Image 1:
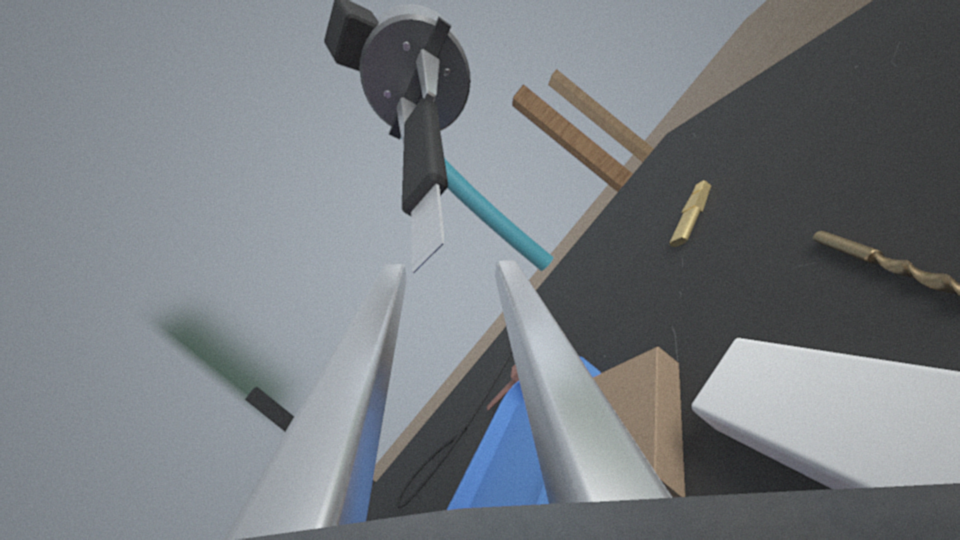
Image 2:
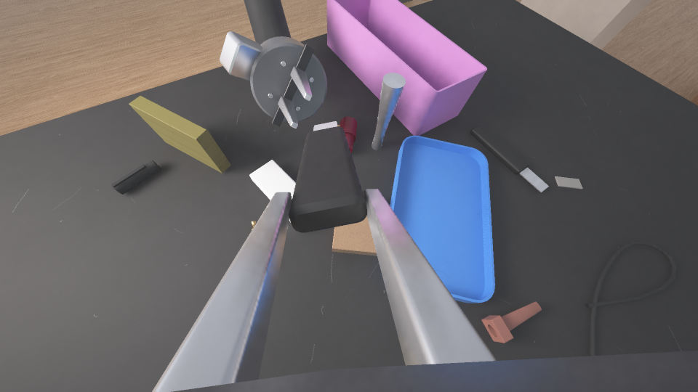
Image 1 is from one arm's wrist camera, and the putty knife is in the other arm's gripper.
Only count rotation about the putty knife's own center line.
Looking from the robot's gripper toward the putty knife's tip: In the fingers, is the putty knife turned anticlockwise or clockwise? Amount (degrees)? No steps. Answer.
Anticlockwise, 10 degrees
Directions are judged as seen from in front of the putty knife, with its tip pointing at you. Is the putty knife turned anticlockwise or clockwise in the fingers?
Clockwise
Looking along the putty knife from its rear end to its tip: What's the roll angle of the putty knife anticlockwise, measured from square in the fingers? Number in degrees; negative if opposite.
+10
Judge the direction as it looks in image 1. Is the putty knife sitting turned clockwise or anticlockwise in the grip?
Clockwise
